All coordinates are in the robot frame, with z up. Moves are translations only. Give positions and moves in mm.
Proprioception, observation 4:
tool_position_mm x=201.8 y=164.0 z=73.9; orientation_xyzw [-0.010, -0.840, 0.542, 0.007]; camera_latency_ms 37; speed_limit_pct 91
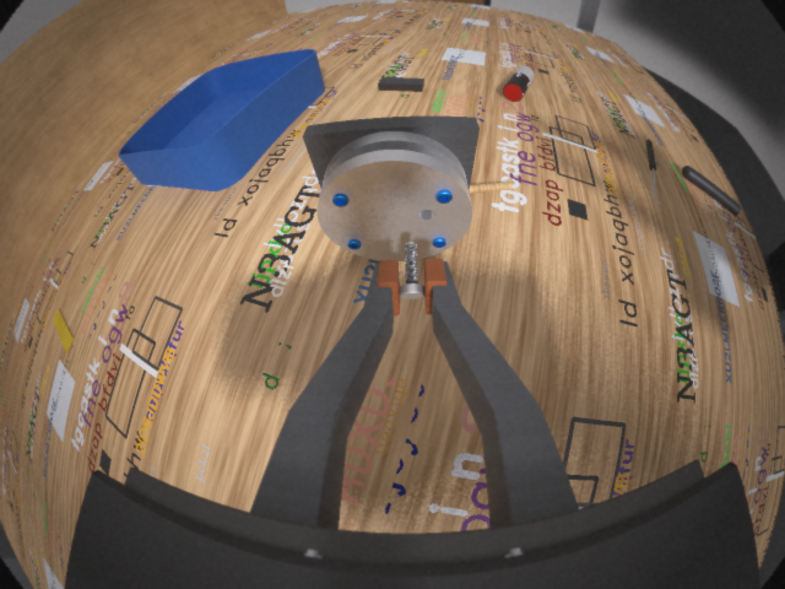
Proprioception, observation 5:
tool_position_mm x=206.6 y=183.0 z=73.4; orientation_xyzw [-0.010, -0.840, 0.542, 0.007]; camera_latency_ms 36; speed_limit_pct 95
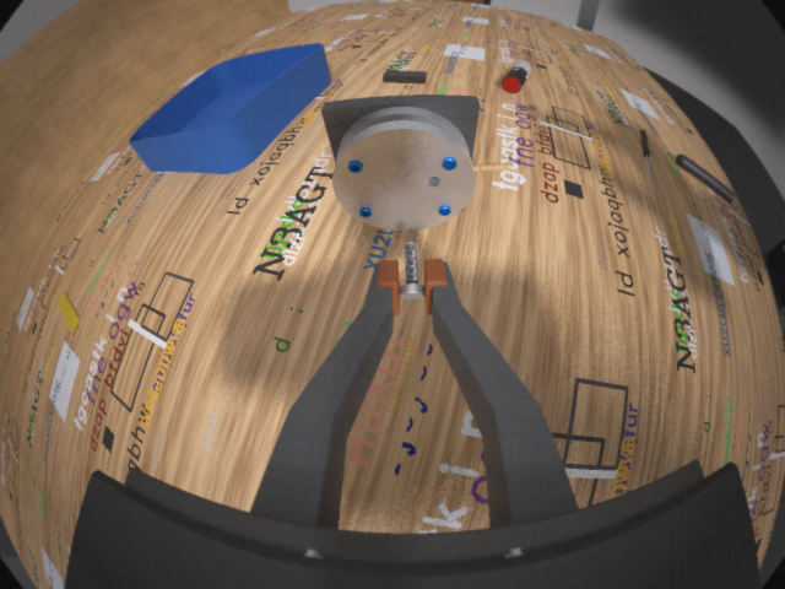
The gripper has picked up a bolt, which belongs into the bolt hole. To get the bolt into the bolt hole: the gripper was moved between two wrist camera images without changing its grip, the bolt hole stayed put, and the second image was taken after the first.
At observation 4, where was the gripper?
x=201.8 y=164.0 z=73.9

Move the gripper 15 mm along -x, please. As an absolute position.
x=191.6 y=183.0 z=73.4
